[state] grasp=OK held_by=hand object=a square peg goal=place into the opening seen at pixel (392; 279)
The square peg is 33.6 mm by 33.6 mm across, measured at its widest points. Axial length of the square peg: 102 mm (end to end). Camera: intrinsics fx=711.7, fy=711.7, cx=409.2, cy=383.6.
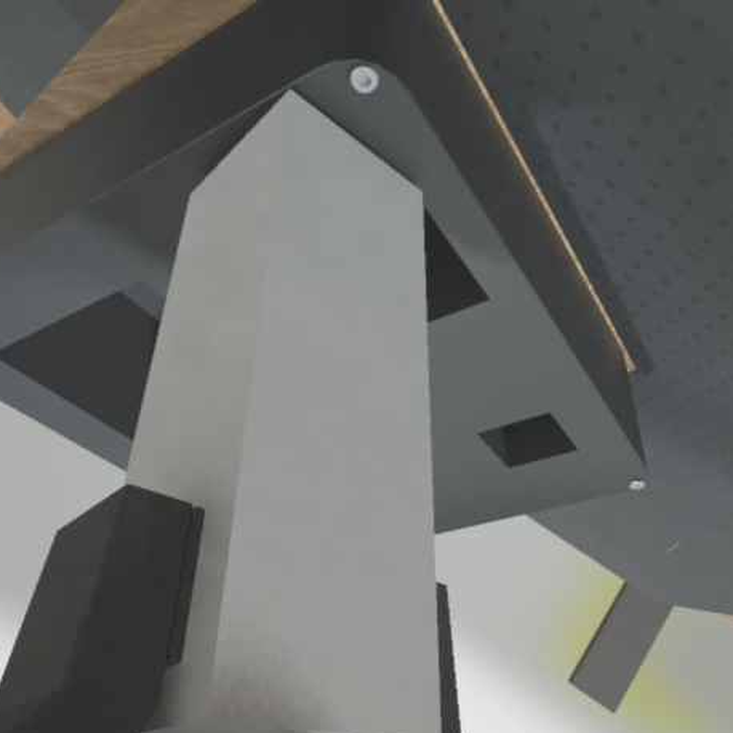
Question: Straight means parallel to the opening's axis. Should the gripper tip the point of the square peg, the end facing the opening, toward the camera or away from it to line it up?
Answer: Away from it

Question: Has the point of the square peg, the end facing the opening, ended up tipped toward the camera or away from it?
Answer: Toward the camera

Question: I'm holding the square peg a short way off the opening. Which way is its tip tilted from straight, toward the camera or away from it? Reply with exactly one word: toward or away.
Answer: toward

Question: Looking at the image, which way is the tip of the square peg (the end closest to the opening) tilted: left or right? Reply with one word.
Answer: left

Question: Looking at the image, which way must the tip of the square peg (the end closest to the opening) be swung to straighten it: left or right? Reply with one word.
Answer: right

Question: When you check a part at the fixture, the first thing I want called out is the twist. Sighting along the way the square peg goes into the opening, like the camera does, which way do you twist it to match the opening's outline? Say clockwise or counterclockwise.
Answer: clockwise

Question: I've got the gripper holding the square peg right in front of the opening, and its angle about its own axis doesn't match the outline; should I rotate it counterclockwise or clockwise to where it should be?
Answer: Rotate it 15° clockwise.

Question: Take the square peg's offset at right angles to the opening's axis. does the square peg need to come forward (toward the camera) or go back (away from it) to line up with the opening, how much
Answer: back, 25.2 mm

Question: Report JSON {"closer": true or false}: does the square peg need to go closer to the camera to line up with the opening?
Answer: {"closer": false}

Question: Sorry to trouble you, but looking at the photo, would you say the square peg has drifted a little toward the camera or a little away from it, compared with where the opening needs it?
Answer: toward

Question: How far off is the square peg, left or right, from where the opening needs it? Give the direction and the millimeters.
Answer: 20.7 mm left

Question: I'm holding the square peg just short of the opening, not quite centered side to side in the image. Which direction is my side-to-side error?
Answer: Leftward.
